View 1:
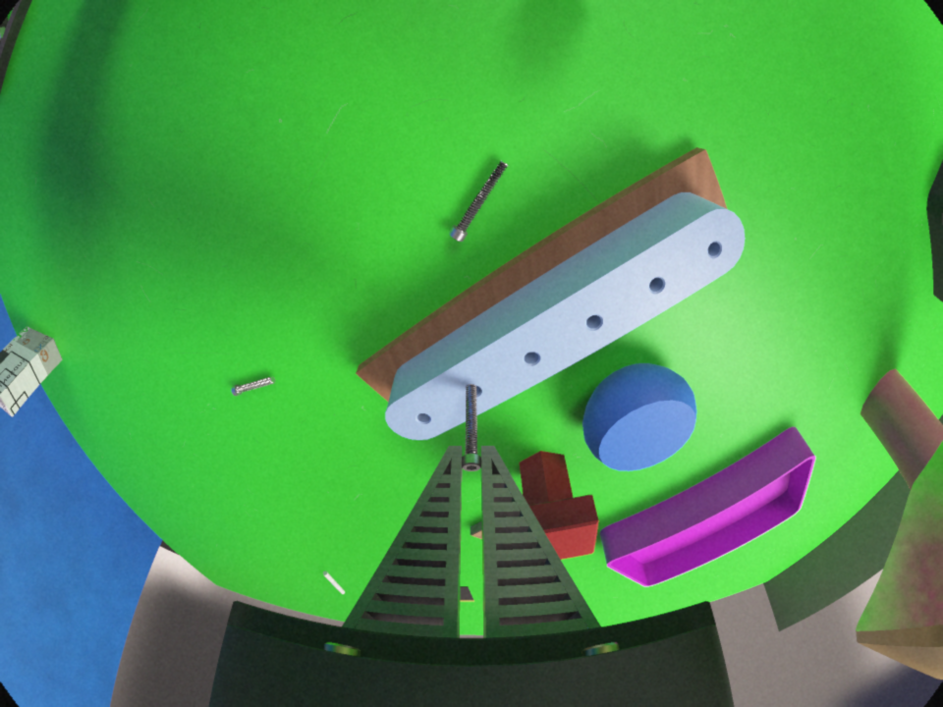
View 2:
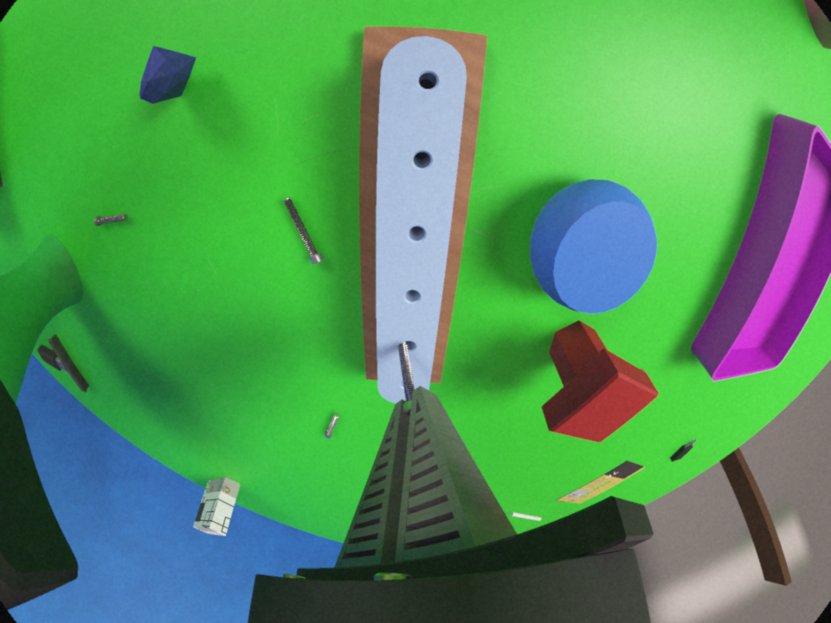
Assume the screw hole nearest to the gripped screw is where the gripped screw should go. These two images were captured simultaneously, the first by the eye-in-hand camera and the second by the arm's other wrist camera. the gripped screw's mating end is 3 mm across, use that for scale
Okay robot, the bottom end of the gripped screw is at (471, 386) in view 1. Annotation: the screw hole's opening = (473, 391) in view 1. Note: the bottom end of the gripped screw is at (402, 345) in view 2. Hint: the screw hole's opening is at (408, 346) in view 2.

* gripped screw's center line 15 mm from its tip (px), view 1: (471, 434)
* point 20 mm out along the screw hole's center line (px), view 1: (473, 447)
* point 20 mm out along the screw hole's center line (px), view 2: (407, 396)
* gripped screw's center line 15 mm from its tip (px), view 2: (408, 384)
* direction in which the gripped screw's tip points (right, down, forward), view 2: [-0.14, -0.67, 0.73]
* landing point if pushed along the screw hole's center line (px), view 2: (402, 344)
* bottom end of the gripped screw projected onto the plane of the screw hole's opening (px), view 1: (471, 385)

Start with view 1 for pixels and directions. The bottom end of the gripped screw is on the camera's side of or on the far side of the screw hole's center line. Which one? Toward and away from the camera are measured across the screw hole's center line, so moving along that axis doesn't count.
camera's side

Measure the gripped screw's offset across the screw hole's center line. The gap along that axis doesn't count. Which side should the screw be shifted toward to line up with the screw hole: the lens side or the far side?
the far side

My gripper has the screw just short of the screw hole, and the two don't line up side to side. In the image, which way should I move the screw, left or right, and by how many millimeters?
Right, 1 mm

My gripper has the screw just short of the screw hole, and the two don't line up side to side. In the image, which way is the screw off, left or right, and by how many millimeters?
Left, 1 mm

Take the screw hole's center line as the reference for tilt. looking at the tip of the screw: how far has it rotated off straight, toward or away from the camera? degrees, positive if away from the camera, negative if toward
-10°

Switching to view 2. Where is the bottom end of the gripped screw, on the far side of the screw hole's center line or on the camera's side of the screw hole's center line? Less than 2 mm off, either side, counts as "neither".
neither

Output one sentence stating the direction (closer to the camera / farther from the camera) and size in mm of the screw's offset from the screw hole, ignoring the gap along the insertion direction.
The screw is 1 mm closer to the camera.
